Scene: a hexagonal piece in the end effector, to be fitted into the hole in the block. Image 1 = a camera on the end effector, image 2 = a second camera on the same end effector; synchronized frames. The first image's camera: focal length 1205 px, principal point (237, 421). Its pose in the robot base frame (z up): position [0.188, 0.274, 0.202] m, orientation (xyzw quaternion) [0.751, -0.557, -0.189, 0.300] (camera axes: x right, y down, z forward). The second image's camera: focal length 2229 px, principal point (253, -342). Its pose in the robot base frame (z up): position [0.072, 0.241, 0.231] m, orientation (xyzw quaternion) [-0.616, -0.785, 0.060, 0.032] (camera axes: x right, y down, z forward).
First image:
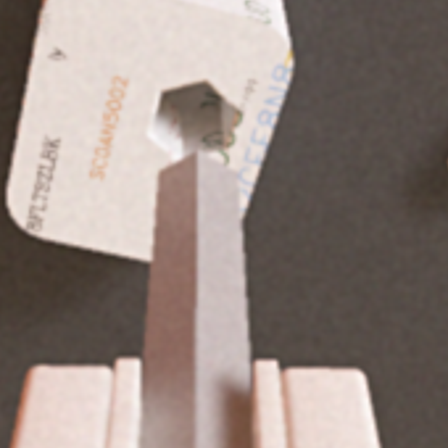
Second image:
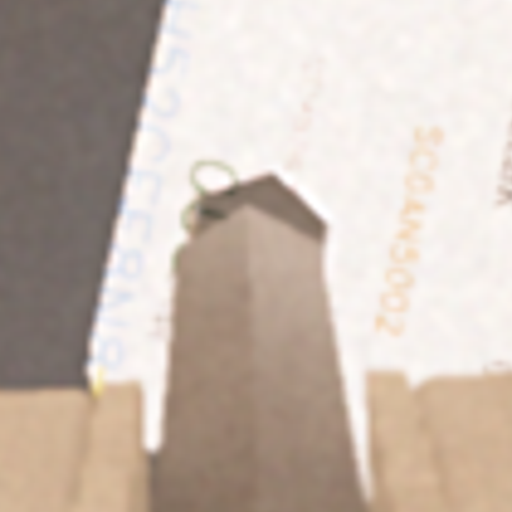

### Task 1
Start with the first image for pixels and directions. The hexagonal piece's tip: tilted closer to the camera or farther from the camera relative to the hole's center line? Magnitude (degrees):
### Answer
6 degrees farther
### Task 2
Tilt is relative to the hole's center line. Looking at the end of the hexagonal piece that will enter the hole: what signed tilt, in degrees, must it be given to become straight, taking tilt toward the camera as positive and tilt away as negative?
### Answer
6°
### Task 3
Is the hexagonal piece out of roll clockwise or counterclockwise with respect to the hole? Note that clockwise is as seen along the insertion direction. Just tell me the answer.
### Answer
Counterclockwise
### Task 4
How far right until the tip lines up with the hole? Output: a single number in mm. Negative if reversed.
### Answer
-0.1
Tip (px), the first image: (197, 193)
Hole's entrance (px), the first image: (193, 122)
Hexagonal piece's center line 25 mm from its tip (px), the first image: (197, 272)
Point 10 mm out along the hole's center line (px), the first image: (194, 152)
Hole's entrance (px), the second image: (257, 250)
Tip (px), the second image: (250, 289)
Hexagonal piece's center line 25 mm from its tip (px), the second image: (254, 380)
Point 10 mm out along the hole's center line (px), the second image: (255, 264)
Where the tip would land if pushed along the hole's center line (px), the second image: (256, 252)
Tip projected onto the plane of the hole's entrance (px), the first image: (194, 121)
